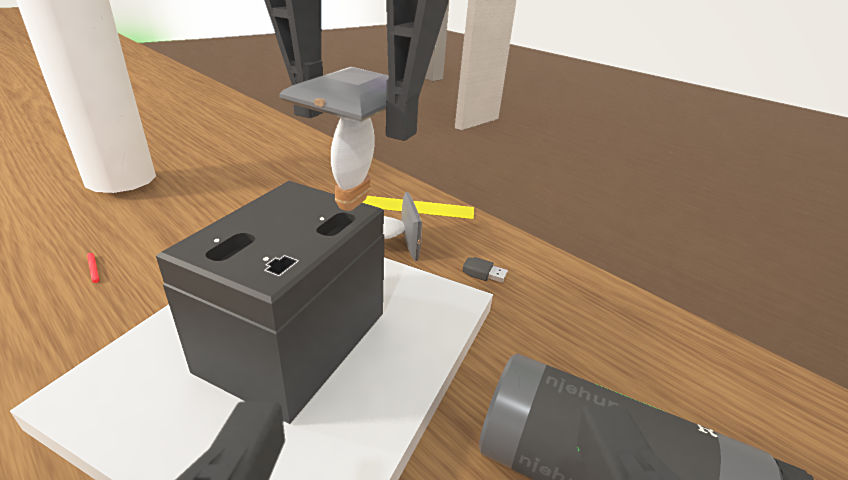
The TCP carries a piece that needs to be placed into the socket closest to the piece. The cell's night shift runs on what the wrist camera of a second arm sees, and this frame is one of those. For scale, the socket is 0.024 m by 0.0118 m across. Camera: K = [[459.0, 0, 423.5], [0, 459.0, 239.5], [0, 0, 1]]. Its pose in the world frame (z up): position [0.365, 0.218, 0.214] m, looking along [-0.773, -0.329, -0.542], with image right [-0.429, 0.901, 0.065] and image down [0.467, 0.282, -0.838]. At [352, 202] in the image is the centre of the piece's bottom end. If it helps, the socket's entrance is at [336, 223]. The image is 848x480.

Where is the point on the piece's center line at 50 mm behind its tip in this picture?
[354, 98]
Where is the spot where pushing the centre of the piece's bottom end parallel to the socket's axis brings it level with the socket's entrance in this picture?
[353, 228]
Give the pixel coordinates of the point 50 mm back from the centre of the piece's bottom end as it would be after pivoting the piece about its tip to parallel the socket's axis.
[350, 97]
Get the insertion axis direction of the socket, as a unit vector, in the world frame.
[0.00, 0.00, -1.00]
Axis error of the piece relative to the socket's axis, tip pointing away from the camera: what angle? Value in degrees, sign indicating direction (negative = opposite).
1.3
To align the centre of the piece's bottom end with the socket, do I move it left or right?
left
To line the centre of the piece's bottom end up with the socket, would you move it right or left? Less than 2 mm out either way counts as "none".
left
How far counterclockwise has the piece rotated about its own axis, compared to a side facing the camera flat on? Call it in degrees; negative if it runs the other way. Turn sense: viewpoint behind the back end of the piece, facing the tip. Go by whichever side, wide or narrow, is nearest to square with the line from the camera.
-32.4
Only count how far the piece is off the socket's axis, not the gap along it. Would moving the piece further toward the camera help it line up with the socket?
No
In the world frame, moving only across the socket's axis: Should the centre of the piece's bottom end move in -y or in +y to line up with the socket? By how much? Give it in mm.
-y, 10 mm
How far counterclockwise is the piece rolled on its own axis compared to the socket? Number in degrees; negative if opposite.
0.0
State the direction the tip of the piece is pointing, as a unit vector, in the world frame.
[0.00, -0.04, -1.00]
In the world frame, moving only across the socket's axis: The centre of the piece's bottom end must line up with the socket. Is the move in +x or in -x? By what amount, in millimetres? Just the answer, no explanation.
0 mm
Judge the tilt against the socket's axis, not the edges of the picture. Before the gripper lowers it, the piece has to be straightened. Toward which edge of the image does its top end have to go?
Left
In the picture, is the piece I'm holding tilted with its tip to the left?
Yes
